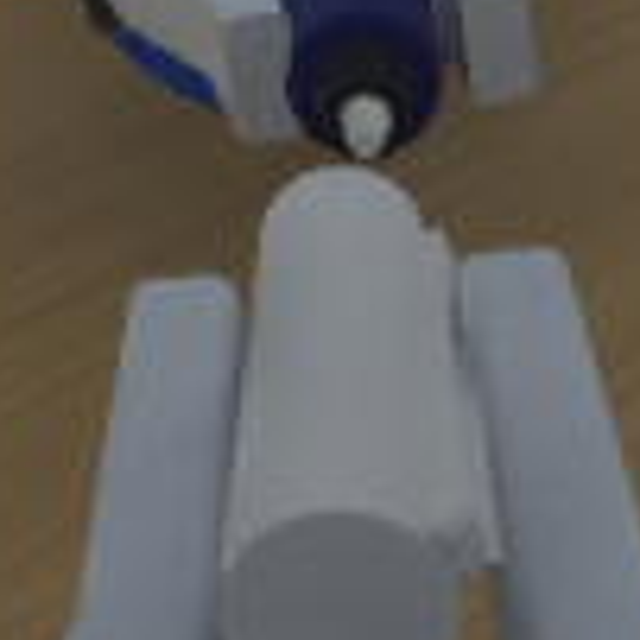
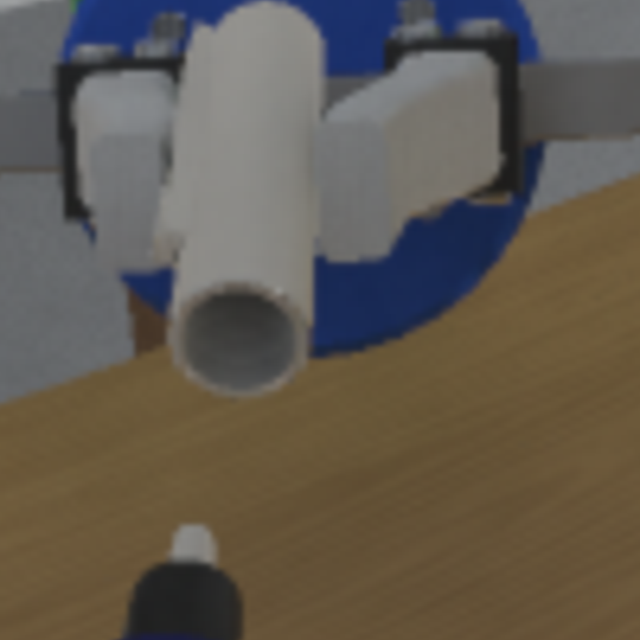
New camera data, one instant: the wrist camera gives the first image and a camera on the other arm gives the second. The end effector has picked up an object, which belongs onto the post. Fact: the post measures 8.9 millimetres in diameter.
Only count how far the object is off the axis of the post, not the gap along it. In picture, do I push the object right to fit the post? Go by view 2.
No
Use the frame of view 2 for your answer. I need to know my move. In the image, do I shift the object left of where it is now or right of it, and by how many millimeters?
Left of it, 1.8 mm
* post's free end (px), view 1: [365, 145]
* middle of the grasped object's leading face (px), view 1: [342, 241]
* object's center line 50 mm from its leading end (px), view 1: [339, 549]
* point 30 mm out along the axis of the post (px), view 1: [368, 264]
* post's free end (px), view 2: [194, 537]
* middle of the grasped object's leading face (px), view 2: [238, 341]
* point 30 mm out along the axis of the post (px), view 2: [219, 324]
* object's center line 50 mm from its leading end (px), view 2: [264, 82]
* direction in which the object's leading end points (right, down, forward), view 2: [-0.11, 0.40, -0.91]
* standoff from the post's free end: 26.2 mm
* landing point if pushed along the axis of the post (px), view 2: [219, 530]
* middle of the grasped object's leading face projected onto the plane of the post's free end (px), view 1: [343, 140]
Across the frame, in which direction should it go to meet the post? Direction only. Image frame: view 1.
right
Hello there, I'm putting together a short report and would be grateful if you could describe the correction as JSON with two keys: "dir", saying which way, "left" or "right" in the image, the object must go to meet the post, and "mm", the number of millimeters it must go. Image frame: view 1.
{"dir": "right", "mm": 1.9}
